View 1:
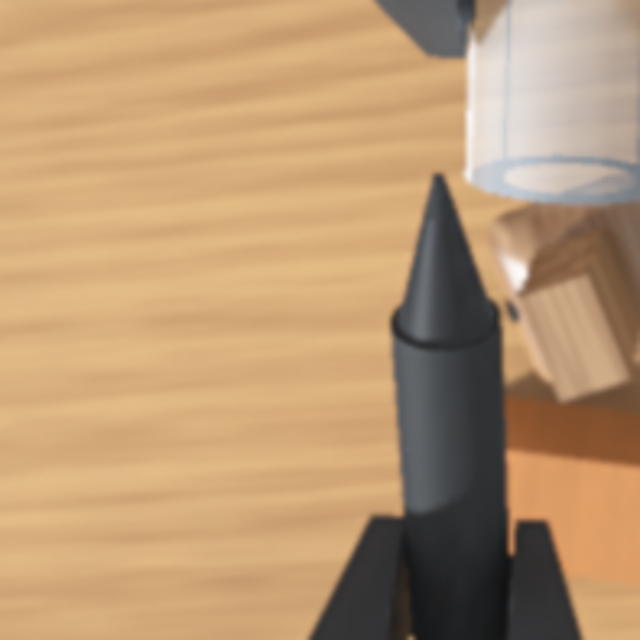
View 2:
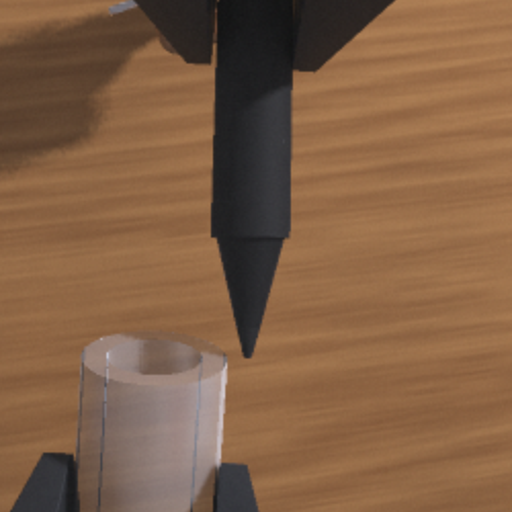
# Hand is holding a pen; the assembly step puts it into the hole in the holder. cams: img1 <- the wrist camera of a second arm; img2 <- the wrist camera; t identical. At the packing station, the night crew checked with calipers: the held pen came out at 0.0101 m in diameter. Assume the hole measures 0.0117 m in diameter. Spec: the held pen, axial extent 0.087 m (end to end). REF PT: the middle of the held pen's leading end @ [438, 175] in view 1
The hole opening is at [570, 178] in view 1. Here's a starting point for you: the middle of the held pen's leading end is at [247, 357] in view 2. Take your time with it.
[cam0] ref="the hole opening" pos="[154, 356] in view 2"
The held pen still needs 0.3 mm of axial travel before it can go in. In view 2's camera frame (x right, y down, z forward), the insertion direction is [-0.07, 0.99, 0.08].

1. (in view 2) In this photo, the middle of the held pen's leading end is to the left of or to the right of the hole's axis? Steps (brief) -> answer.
Leading end at [247, 357], hole at [154, 356]
Gap along the axis ≈ 0.3 mm
Pushed straight in, it lands at [247, 359]
Its miss has a component of 92.7 px right
Scale that way ≈ 8.16 px/mm
Offset = 92.7 / 8.16 = 11.4 mm
So: right
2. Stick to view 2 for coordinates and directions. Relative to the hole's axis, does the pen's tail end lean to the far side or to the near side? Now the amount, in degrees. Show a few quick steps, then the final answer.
If it were straight, the pen would be seen about 69° from end-on
It's seen about 85° from end-on
Its tail end leans 85 - 69 = 16° to the far side, so its leading end points to the near side
So: 16 deg to the far side
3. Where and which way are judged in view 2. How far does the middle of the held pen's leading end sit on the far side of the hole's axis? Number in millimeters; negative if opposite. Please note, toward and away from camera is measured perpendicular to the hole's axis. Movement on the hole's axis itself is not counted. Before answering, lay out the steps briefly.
View 2: leading end at [247, 357], hole at [154, 356]
View 1: leading end at [438, 175], hole at [570, 178]
Let g be the gap along the axis, d the offset away from view 2's camera, and s the offset to the right in view 2
s ≈ 11.4 mm
In view 2 it looks 0.2 mm out along the axis: 0.93 g + 0.36 d - 0.02 s = 0.2
In view 1 it looks 0.1 mm out along the axis: 0.97 g - 0.23 d - 0.01 s = 0.1
Solving: g = 0.3 mm, d = 0.4 mm
So: 0.4
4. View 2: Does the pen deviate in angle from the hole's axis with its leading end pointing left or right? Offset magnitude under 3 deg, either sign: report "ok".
ok
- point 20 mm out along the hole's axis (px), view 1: [562, 403]
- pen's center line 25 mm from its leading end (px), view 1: [451, 413]
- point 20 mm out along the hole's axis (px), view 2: [164, 195]
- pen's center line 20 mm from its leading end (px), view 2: [251, 194]
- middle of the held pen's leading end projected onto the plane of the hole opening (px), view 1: [438, 171]
